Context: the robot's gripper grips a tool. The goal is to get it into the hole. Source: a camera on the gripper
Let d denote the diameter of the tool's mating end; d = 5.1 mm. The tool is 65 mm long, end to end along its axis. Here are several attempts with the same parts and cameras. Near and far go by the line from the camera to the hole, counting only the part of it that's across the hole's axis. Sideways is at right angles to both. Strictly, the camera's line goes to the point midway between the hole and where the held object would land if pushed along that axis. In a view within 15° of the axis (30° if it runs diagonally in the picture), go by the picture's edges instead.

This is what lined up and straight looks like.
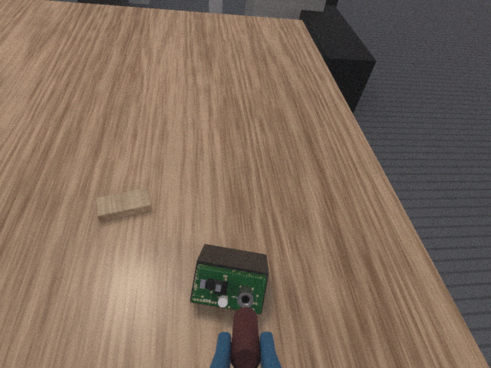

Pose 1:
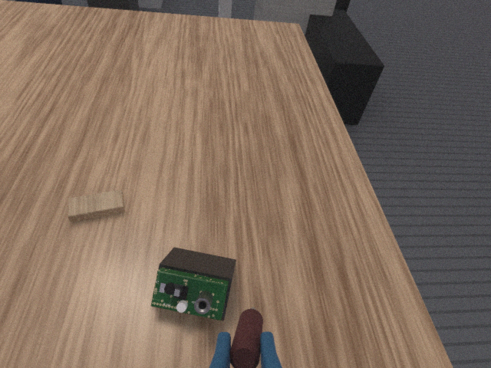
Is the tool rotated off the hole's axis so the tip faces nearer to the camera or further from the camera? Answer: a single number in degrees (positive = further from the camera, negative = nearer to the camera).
0
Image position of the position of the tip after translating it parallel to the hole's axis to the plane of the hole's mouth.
[253, 306]

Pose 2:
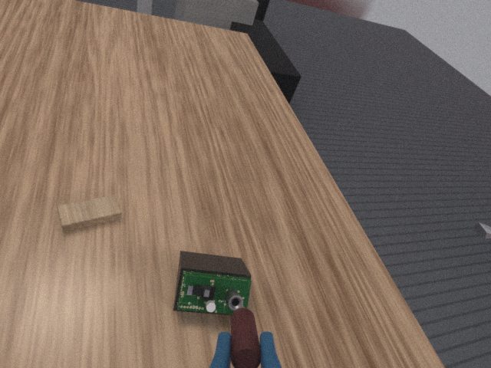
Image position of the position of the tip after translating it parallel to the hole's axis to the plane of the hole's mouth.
[236, 298]

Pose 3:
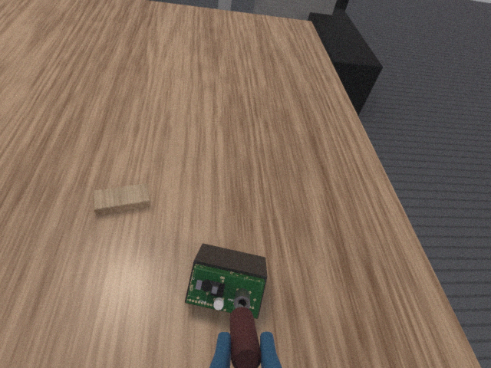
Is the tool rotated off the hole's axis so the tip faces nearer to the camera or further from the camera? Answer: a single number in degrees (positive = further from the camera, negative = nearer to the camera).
0
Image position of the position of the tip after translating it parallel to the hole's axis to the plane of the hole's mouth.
[239, 303]

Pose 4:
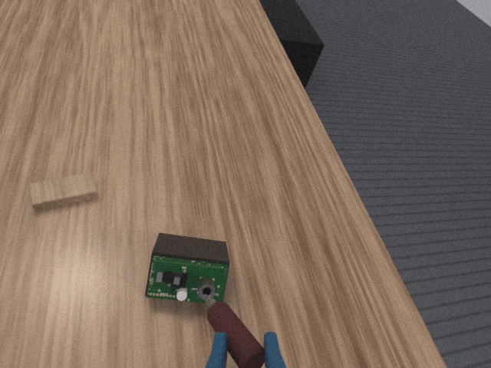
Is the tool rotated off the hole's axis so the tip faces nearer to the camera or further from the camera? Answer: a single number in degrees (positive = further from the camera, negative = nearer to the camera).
-9
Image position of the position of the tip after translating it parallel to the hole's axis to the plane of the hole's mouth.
[204, 293]
